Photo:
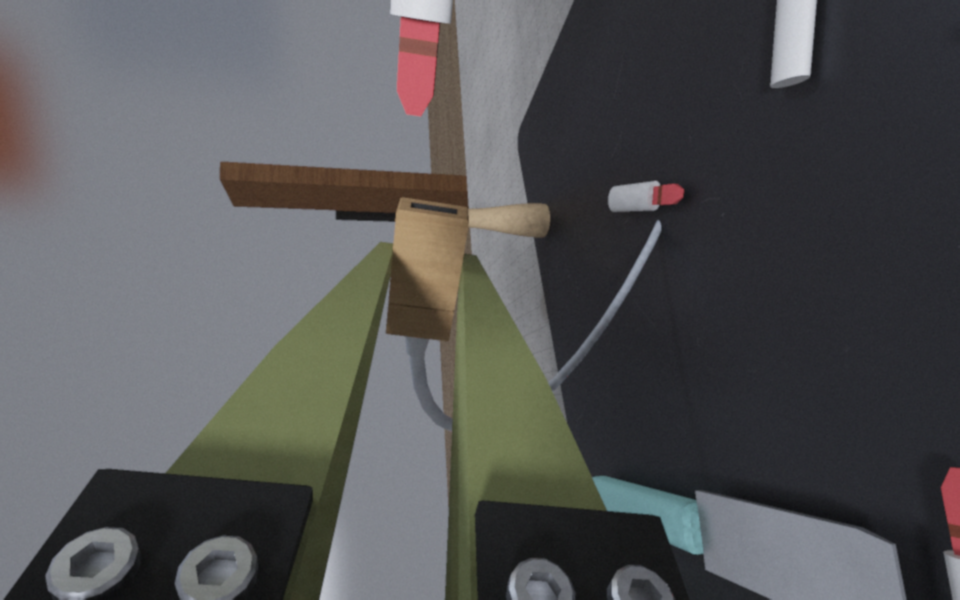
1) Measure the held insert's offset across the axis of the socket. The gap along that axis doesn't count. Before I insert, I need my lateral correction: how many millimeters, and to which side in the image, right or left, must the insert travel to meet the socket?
6.1 mm, right
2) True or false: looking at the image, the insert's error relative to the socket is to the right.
False
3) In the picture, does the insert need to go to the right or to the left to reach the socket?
It needs to go to the right.
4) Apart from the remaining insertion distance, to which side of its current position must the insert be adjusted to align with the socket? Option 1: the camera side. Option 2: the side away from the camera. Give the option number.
1
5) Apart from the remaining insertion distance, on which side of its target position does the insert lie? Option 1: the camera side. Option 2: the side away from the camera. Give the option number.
2
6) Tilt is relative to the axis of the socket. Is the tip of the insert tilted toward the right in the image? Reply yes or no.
yes
